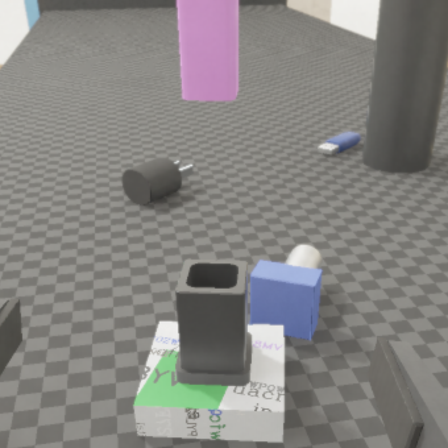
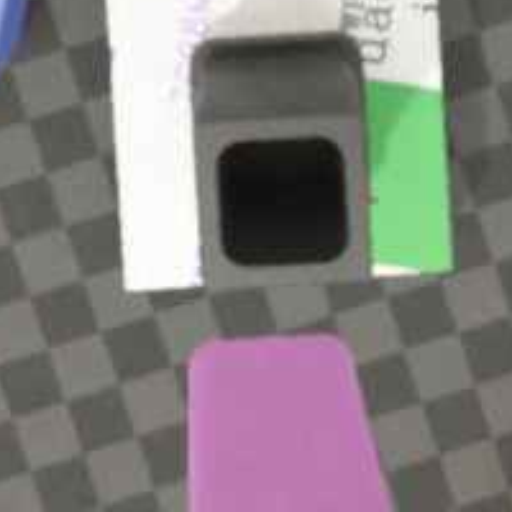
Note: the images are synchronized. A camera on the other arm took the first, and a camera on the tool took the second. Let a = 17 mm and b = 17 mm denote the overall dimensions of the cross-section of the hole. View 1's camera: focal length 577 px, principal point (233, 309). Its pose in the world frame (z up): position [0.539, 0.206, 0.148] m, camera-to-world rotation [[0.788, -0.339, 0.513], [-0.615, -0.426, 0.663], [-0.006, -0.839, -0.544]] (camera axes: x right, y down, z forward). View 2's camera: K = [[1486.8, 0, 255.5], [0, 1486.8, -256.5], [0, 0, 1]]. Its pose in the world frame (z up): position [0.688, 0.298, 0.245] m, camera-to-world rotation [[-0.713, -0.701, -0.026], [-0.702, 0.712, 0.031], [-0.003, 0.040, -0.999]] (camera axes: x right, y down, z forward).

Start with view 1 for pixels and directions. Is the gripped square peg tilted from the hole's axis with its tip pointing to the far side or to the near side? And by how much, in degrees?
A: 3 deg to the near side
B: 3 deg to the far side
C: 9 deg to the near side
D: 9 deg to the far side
B
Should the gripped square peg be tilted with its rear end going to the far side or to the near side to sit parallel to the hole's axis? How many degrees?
far side, 3 deg
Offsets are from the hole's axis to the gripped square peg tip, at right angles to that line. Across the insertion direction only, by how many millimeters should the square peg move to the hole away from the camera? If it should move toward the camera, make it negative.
-1.6 mm
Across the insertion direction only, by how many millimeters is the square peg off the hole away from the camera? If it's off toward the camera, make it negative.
+1.6 mm
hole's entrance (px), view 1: (212, 275)
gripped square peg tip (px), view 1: (211, 92)
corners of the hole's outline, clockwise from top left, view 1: (191, 262), (239, 263), (236, 288), (184, 287)
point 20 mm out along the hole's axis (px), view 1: (211, 220)
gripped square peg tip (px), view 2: (272, 417)
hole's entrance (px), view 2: (282, 202)
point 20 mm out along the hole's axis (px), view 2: (285, 261)
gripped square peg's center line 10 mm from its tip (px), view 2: (279, 474)
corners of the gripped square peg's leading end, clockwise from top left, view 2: (187, 342), (350, 332), (356, 492), (194, 502)
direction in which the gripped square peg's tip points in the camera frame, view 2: [-0.05, -0.03, 1.00]
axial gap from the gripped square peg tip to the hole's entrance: 59.0 mm
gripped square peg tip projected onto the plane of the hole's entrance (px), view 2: (269, 196)
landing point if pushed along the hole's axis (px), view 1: (215, 272)
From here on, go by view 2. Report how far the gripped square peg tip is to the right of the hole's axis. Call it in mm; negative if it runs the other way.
-1.8
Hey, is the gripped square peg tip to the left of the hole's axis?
yes
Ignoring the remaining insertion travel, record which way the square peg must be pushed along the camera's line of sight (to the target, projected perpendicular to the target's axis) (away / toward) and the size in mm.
Away, 0.8 mm
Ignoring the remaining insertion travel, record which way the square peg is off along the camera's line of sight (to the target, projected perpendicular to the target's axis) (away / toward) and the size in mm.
Toward, 0.8 mm
